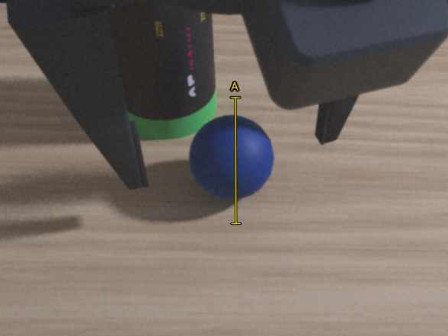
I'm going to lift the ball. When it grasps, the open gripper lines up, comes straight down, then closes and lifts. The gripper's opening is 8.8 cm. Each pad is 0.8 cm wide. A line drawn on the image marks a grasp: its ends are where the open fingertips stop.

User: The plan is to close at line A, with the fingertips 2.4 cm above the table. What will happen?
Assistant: It's held firmly, and lifts cleanly.
